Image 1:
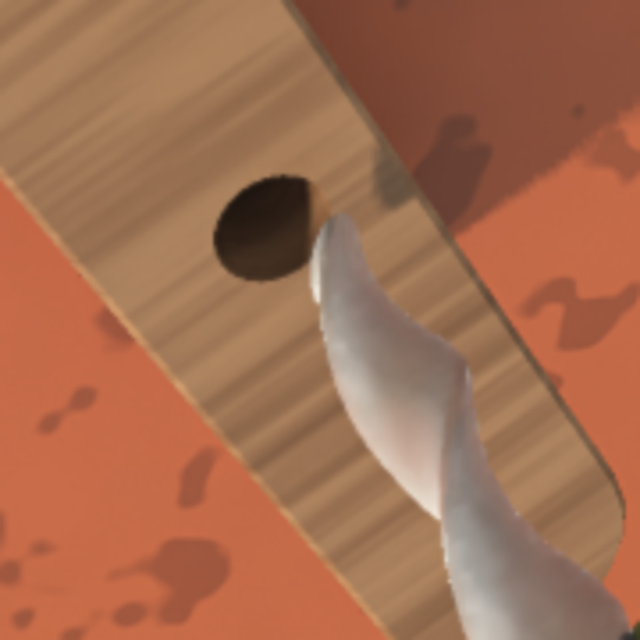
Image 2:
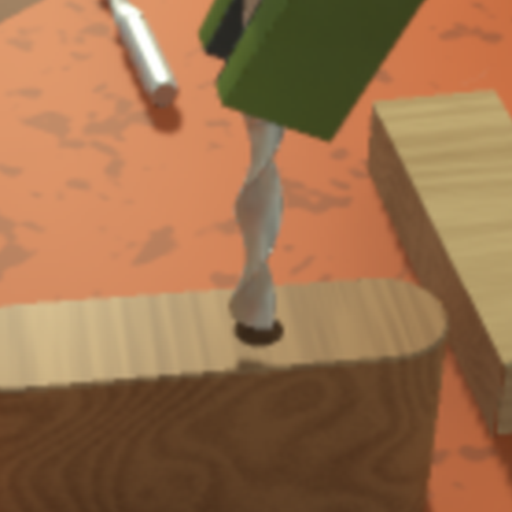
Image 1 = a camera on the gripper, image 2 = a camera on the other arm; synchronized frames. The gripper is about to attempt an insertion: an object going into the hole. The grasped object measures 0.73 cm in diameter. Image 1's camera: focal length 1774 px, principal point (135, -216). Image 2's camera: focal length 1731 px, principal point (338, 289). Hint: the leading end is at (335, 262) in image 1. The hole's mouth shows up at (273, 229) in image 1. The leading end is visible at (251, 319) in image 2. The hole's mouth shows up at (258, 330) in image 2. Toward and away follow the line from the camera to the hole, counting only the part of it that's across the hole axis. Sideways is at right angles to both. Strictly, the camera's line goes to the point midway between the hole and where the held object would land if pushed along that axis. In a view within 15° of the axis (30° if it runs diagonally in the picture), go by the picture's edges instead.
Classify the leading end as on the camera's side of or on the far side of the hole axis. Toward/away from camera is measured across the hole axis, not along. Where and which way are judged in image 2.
Camera's side
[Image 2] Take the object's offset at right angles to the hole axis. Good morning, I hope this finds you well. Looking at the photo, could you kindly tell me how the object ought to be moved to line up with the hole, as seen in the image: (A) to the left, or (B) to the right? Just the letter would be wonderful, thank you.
B
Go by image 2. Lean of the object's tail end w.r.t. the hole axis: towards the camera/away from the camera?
Away
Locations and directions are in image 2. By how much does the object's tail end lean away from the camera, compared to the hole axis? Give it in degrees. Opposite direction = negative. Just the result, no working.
2
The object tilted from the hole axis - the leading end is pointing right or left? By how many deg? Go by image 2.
1° left
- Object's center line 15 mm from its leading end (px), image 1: (428, 423)
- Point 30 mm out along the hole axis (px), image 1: (481, 583)
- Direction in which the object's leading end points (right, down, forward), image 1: [-0.23, -0.34, 0.91]
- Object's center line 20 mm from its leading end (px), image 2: (258, 212)
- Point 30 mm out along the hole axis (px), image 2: (264, 172)
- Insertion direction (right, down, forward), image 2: [-0.06, 0.78, 0.62]
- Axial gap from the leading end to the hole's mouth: 4.1 mm
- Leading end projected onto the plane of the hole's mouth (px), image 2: (250, 340)
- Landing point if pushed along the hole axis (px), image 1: (312, 224)
